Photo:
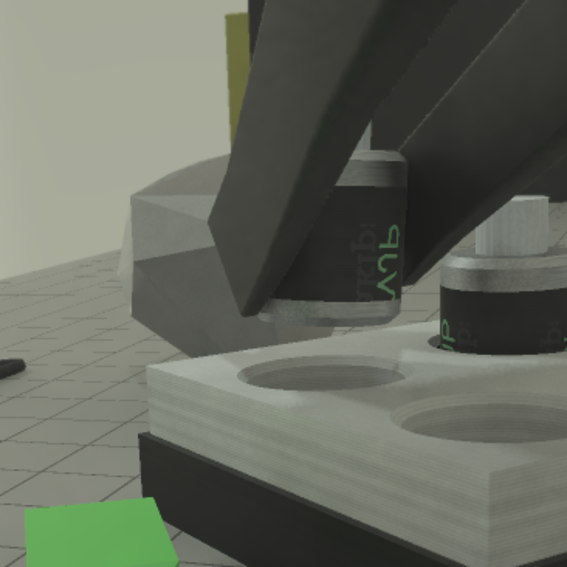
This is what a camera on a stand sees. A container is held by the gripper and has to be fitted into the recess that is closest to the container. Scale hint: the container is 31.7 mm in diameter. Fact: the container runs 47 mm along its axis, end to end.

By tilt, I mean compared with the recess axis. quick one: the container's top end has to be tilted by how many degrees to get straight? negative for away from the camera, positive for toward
+3°
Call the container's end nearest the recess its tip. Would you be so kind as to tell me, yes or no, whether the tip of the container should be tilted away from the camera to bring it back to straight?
Yes
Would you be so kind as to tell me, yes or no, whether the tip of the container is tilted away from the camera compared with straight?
No
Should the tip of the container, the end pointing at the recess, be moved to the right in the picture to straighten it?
Yes
